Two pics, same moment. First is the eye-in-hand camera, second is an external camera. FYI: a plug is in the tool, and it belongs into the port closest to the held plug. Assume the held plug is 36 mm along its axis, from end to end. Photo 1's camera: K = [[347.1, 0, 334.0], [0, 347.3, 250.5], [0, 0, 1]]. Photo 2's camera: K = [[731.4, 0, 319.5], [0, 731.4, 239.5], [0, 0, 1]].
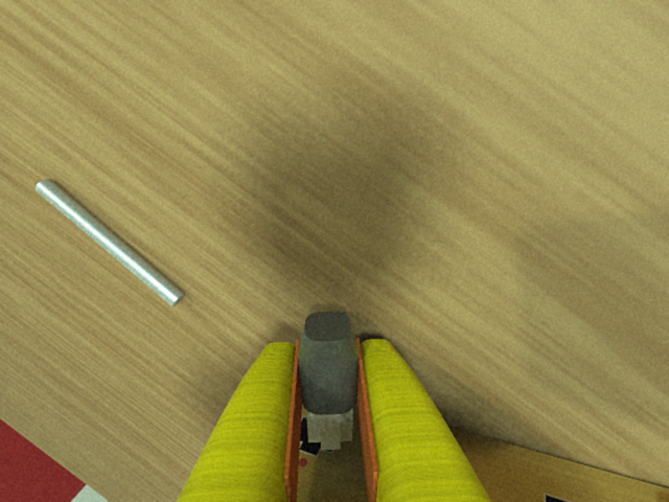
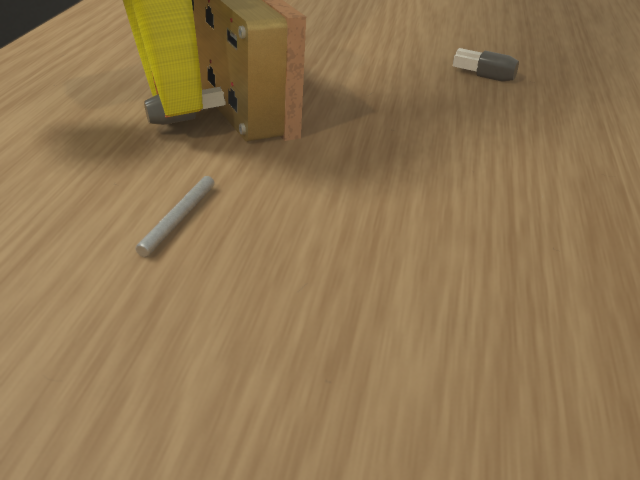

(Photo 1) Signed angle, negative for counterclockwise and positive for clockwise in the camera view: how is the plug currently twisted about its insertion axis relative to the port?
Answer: -25°
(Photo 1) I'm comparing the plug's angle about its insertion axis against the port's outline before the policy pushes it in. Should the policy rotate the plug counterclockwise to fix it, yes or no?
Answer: No.
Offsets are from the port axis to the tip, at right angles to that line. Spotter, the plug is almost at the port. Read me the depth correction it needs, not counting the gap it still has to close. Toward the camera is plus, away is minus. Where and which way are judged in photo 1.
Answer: -3 mm
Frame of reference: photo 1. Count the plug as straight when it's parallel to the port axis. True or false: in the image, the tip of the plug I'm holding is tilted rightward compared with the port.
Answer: False
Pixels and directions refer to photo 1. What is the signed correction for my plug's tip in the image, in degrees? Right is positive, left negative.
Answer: 7°
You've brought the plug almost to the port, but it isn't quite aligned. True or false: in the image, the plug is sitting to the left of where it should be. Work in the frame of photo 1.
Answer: False
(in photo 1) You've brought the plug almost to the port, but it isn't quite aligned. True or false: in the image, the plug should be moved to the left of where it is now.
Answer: True
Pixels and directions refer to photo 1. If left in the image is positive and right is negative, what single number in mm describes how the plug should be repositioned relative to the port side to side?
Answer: +4 mm
